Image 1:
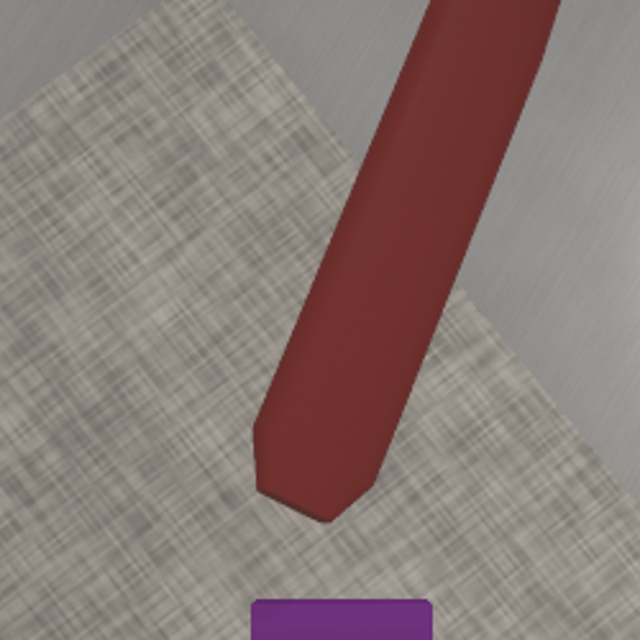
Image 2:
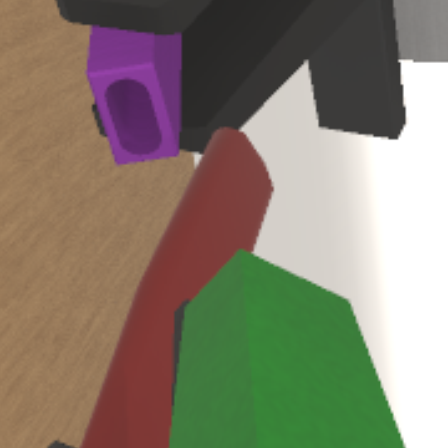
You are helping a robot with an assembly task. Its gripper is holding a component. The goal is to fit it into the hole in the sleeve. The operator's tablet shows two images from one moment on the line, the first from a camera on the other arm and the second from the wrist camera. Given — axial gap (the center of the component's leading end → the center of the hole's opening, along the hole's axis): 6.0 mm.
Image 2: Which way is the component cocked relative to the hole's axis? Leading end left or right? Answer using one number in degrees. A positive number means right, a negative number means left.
11

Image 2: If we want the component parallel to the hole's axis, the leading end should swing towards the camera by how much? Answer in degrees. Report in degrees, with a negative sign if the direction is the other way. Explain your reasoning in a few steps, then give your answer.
If it were straight, the component would be seen about 41° from end-on
It's seen about 23° from end-on
Its tail end leans 41 - 23 = 18° closer to the camera, so its leading end points farther from the camera
So: 18

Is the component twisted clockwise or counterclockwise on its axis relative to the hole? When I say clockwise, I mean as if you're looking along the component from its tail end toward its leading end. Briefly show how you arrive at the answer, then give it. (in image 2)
Across its leading end, its midline runs from [233, 131] to [261, 173]
Matched to the hole, that would run from [243, 128] to [251, 176]
So it's rolled about 25° counterclockwise
So: Counterclockwise
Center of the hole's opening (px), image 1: [344, 603]
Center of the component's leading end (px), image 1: [293, 506]
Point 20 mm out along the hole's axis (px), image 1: [345, 366]
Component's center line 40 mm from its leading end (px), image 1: [481, 45]
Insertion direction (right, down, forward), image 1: [0.00, 1.00, -0.05]
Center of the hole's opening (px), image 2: [133, 117]
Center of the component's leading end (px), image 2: [247, 152]
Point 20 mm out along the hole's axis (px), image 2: [126, 233]
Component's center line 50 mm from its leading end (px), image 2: [157, 370]
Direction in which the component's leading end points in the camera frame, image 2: [0.17, -0.43, 0.89]
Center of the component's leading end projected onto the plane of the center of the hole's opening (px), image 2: [246, 120]
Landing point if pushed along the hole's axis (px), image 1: [293, 587]

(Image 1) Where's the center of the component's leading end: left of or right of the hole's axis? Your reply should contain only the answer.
Left

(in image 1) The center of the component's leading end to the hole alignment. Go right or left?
Right
